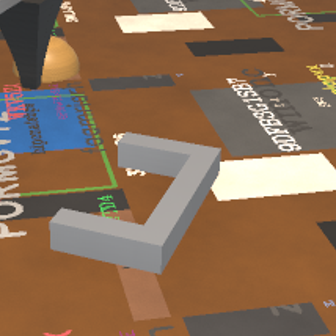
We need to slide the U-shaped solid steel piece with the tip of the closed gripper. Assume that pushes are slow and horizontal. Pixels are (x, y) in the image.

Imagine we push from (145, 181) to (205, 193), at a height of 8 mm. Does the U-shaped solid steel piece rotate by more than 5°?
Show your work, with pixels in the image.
In the image, it goes mostly right.
The center of mass is at (157, 198).
The push's line passes above the center of mass.
Pushing right, above the center of mass, turns it clockwise.
Answer: Yes.
